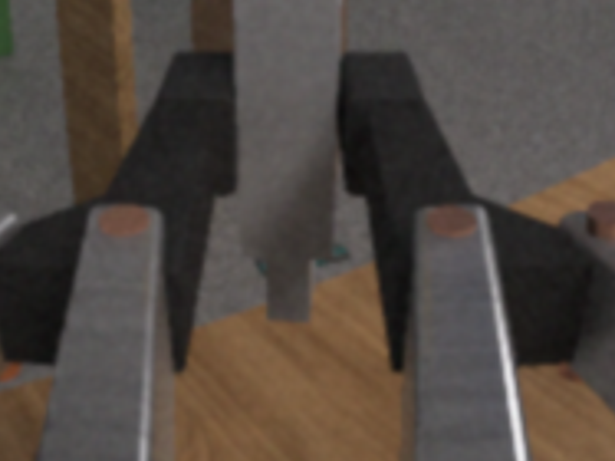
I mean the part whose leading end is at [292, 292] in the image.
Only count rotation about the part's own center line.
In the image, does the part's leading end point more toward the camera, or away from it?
away

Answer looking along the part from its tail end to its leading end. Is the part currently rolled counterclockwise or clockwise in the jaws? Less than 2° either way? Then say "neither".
clockwise
